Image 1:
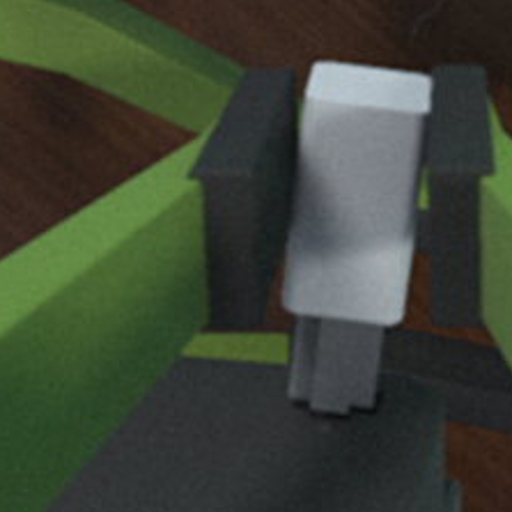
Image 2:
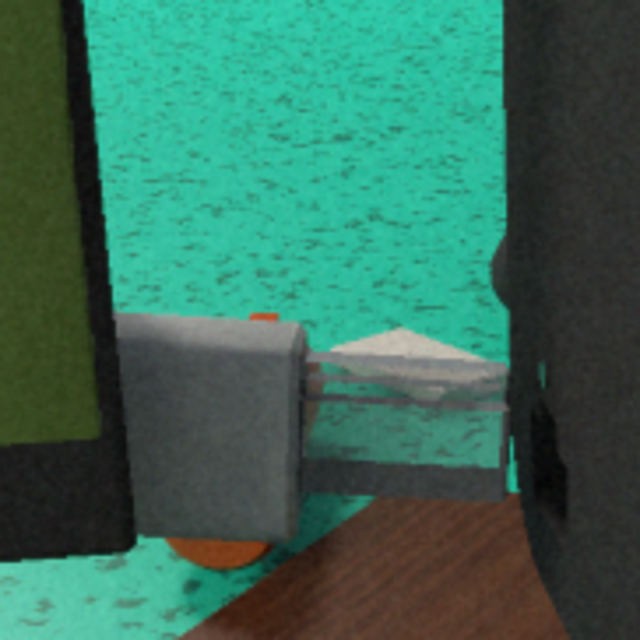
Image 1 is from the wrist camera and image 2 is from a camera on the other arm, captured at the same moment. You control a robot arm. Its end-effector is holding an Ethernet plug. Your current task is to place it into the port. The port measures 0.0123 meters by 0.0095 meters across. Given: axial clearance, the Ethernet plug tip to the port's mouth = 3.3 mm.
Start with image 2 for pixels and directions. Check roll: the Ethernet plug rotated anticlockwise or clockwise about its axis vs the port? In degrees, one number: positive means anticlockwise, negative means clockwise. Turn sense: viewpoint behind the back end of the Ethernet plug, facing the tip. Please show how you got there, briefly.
Across its tip, its midline runs from [501, 498] to [508, 382]
Matched to the port, that would run from [501, 495] to [509, 385]
So it's rolled about 10° anticlockwise
=> 10

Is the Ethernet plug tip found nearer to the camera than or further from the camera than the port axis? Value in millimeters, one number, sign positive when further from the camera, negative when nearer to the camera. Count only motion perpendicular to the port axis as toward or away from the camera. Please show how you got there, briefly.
Image 2: tip at [505, 441], port at [549, 482]
Image 1: tip at [332, 389], port at [338, 399]
Let g be the gap along the axis, d the offset away from image 2's camera, and s the offset downward in image 2
s ≈ -3.4 mm
In image 2 it looks 3.0 mm out along the axis: 0.98 g + 0.2 d = 3.0
In image 1 it looks -0.9 mm across the axis (right is positive): 0.99 d - 0.15 s = -0.9
Solving: g = 3.4 mm, d = -1.4 mm
=> -1.4

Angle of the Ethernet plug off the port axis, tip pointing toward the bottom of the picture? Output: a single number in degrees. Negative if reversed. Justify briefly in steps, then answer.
Tip at [505, 441]
20 mm back along its center line: [232, 426]
If it were straight, that would be at [233, 465]
The difference has a component of 38.9 px toward the top of the picture
At about 13.89 px/mm, that's 38.9 / 13.89 = 2.8 mm
Its back end leans asin(2.8 / 20) = 8° that way, so its tip points toward the bottom of the picture
=> 8

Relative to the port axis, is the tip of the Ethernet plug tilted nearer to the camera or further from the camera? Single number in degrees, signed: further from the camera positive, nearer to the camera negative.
-6
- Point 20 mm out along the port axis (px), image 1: [336, 267]
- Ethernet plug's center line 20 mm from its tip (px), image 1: [348, 262]
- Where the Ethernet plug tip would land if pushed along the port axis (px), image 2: [548, 437]
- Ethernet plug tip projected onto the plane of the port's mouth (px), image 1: [332, 411]

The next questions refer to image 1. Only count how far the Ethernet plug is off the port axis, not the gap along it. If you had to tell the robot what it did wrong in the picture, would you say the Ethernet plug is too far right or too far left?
I'd say it's too far left.

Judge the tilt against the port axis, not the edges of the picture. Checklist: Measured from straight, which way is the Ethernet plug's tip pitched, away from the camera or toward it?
The tip is pitched 7° away from the camera.
